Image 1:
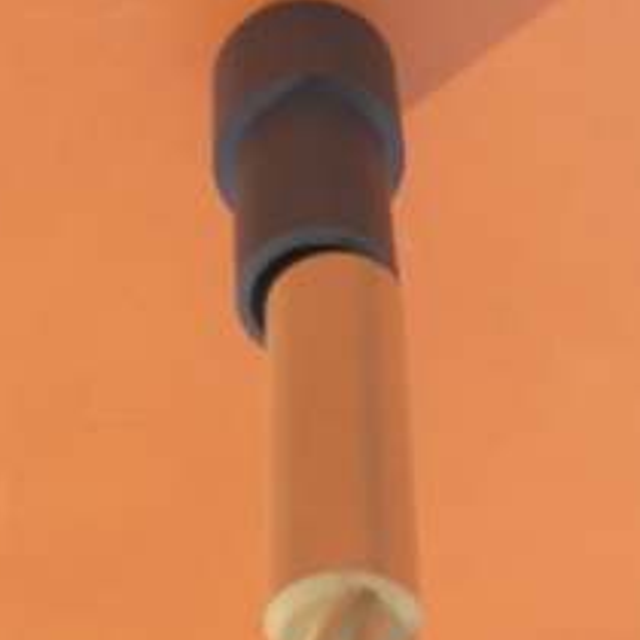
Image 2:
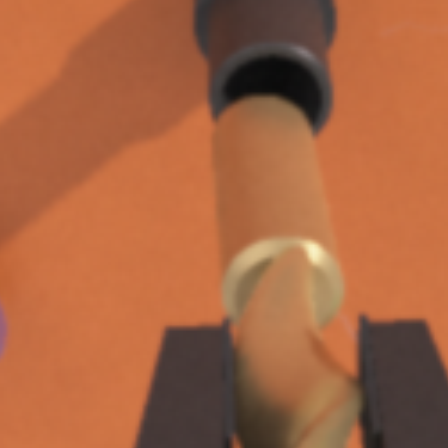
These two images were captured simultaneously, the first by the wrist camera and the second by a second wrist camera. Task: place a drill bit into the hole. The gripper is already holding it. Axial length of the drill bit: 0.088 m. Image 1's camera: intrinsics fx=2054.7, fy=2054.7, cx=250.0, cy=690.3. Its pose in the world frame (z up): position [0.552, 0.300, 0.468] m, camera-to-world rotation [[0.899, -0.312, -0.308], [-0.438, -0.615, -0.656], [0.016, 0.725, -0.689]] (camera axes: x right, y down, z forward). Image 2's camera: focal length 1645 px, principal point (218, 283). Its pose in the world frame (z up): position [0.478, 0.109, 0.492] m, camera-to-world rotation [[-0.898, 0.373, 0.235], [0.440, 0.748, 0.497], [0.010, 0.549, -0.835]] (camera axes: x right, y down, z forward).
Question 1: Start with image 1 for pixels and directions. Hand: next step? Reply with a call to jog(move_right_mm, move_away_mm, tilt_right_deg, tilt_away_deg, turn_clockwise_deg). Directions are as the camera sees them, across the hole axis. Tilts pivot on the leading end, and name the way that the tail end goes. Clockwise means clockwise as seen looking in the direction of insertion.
jog(-1.6, 3.0, 2, -5, 0)
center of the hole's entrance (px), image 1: (317, 300)
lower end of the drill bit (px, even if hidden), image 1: (335, 298)
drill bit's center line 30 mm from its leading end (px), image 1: (341, 544)
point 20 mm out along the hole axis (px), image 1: (326, 439)
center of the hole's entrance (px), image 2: (271, 101)
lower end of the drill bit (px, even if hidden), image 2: (260, 139)
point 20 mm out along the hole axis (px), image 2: (277, 182)
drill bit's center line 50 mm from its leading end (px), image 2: (291, 350)
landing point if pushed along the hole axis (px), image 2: (259, 124)
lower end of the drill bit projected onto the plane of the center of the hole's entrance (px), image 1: (333, 272)
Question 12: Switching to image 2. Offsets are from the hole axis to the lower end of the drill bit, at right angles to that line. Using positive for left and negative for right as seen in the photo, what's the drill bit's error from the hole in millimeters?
+1.6 mm
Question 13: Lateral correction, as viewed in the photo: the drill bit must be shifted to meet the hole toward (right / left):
Right
